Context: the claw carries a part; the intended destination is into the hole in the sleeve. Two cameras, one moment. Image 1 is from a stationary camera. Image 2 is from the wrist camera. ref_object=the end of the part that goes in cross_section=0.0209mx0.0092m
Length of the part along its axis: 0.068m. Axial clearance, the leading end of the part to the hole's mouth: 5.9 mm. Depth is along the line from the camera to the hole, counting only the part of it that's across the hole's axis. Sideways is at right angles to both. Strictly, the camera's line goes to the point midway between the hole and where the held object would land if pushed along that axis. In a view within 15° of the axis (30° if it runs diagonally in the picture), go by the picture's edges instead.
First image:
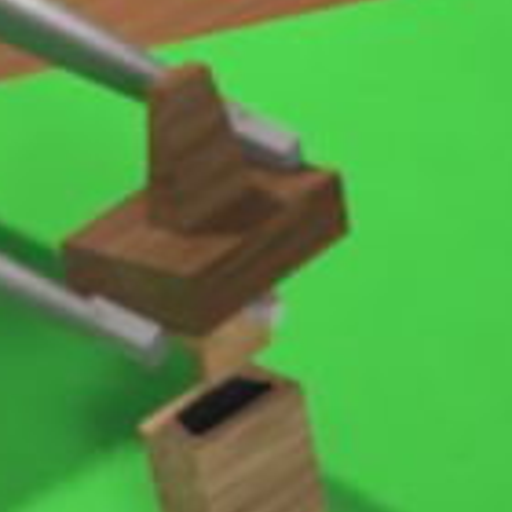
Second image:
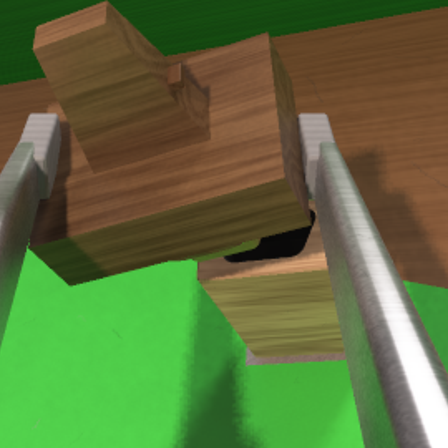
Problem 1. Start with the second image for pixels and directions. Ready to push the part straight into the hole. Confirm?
Not yet. Tilt the part's tail end 2° right, pivoting on its tip. Roll it 8° clockwise, as seen from its tail end. Shift the part 7.5 mm right. Then guide it straight in.
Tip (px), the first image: (228, 360)
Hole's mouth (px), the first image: (221, 403)
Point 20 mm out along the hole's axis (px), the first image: (203, 323)
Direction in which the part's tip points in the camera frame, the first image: [0.16, 0.86, 0.48]
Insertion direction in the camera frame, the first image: [0.19, 0.84, 0.50]
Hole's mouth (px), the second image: (263, 236)
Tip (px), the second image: (225, 238)
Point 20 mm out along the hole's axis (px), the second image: (235, 186)
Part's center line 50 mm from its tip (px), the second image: (120, 94)
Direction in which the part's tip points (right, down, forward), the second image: [0.40, 0.59, 0.71]
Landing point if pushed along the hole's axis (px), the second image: (234, 252)
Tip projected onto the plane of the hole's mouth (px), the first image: (233, 384)

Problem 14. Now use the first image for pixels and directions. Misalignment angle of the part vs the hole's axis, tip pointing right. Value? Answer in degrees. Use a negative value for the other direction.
-2

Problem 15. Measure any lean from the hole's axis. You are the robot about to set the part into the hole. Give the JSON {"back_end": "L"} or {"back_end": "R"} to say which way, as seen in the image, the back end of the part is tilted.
{"back_end": "R"}

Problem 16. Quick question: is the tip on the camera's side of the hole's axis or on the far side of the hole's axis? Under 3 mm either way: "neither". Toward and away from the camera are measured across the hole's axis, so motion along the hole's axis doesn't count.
Far side

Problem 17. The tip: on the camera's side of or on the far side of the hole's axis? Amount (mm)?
Far side, 6.7 mm
